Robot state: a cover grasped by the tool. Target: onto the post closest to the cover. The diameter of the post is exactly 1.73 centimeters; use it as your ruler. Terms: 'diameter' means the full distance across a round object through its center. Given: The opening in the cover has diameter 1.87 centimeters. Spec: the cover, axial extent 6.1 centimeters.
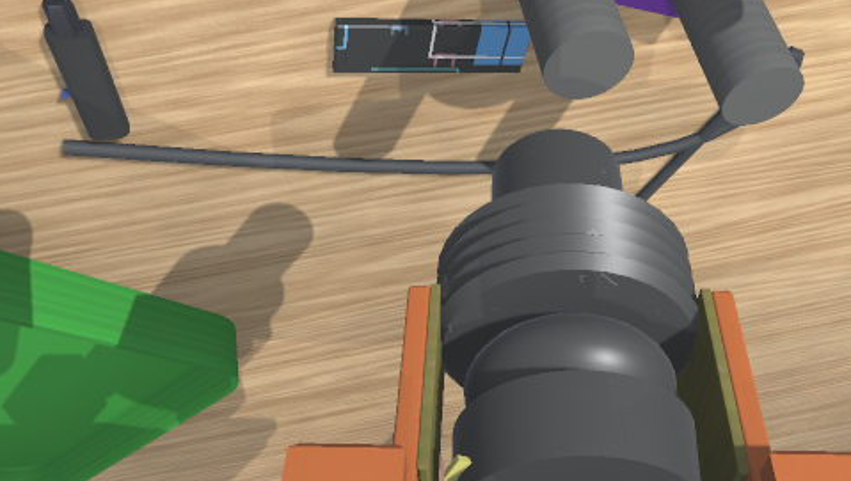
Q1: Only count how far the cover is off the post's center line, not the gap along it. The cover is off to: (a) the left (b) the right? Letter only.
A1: a
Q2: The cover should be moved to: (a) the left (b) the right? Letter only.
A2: b
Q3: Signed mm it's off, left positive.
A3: 12 mm
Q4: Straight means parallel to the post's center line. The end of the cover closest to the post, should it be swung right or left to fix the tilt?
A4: It should be swung left.
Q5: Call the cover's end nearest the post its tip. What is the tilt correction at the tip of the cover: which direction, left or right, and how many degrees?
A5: Left, 8°
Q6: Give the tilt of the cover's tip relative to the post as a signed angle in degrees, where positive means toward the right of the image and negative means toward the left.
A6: +8°
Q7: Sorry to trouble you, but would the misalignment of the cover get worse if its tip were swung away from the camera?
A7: Yes
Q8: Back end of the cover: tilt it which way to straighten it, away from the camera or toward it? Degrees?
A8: Away from the camera, 14°
